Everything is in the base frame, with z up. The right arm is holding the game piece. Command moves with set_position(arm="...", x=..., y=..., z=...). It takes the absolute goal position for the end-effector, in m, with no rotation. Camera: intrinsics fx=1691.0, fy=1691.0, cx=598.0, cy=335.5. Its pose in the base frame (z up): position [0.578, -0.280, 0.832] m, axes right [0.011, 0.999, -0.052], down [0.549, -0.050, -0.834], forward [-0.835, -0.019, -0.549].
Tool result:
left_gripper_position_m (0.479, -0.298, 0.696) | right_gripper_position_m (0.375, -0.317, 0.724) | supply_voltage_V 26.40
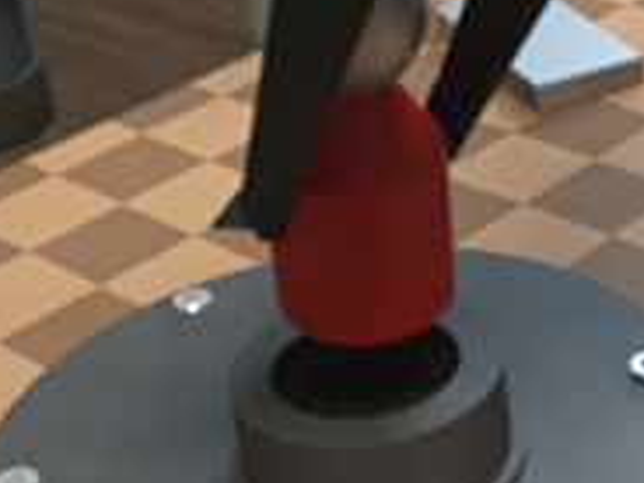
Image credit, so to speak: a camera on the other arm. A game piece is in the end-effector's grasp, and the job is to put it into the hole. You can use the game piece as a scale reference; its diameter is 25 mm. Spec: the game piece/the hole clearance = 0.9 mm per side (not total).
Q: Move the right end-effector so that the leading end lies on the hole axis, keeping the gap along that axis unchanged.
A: set_position(arm="right", x=0.382, y=-0.317, z=0.724)
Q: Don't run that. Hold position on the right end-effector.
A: set_position(arm="right", x=0.375, y=-0.317, z=0.724)
